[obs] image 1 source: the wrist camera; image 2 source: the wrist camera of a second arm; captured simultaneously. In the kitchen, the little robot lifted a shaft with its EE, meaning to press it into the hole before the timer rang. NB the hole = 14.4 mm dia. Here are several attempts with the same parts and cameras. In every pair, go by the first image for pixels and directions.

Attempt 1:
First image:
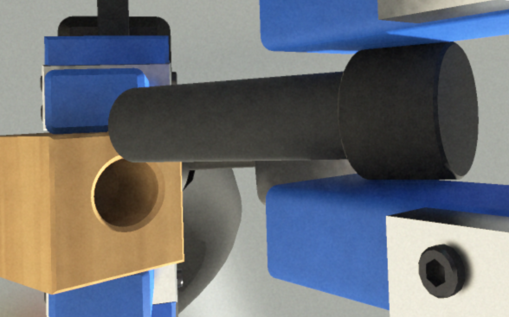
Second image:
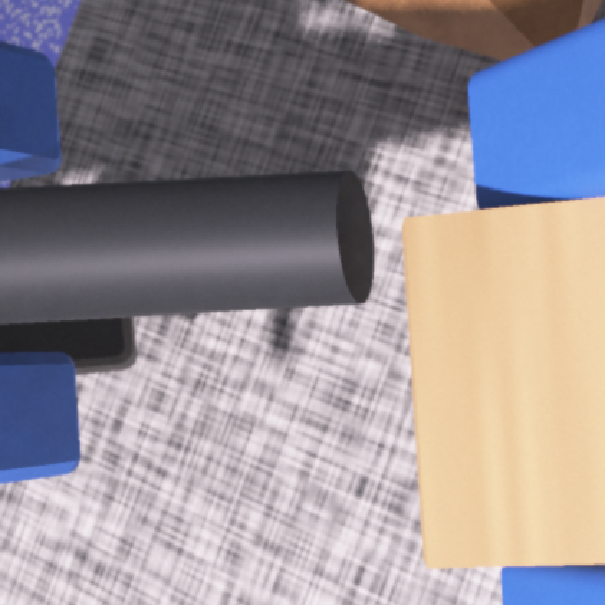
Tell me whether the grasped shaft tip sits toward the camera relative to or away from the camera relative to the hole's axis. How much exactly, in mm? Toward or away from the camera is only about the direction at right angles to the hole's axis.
toward, 8.0 mm

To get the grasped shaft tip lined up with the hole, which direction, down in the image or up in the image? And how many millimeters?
down, 13.3 mm

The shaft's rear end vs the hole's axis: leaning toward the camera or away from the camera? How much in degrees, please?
away, 14 degrees

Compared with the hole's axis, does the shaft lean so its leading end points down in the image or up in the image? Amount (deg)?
down, 2 degrees
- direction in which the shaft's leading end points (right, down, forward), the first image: [-0.91, 0.07, 0.41]

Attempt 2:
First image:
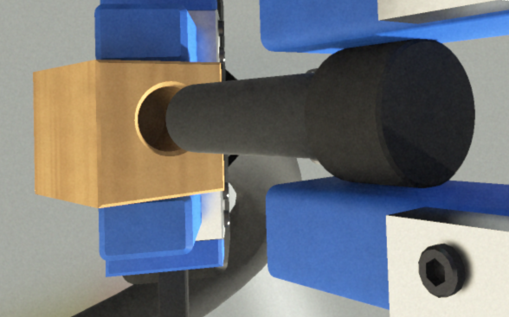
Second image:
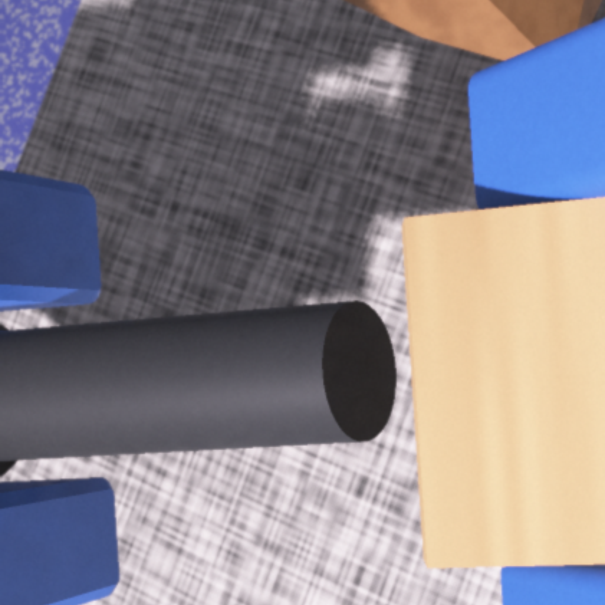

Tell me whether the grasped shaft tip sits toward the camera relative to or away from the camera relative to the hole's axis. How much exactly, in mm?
0.0 mm

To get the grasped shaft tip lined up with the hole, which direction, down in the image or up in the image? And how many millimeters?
0.0 mm

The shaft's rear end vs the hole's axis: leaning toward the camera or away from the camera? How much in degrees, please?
0 degrees

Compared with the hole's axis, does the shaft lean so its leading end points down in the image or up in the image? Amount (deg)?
0 degrees
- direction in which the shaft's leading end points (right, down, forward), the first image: [-0.71, 0.06, 0.70]

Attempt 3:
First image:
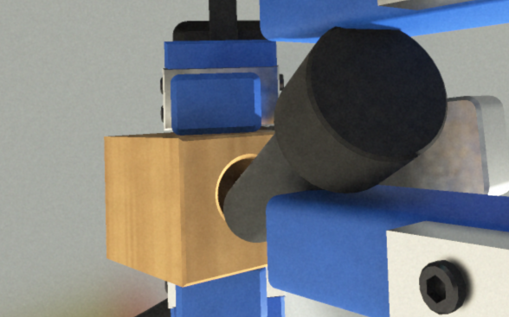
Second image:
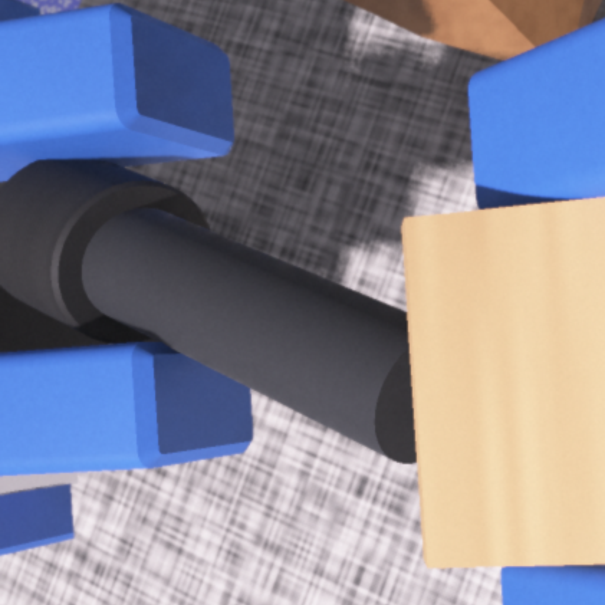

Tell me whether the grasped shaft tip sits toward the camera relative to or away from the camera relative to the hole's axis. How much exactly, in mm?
toward, 0.8 mm

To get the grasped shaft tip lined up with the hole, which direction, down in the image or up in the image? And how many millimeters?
up, 3.4 mm

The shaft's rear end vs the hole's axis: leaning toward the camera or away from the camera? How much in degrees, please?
toward, 21 degrees

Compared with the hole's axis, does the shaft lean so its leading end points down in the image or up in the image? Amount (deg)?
down, 17 degrees
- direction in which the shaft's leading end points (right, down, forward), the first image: [-0.42, 0.42, 0.80]

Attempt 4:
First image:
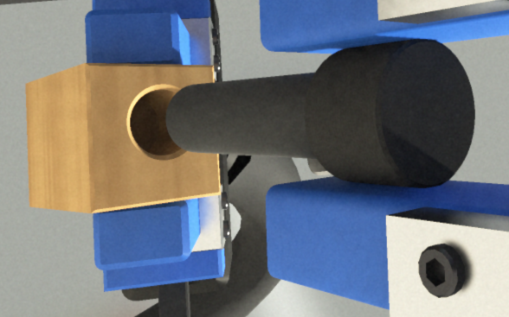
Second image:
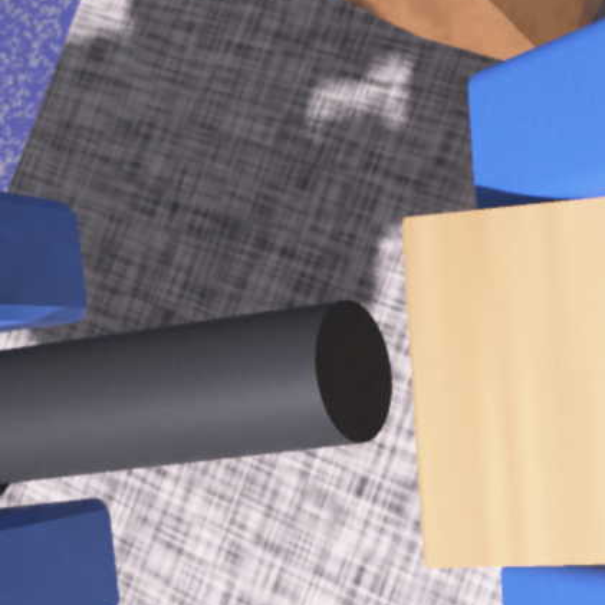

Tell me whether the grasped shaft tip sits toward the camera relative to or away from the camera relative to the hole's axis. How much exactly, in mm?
away, 1.9 mm

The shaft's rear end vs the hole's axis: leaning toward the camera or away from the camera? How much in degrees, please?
0 degrees

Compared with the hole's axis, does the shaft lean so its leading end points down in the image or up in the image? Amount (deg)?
up, 3 degrees
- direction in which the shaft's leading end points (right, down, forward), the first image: [-0.71, 0.06, 0.70]
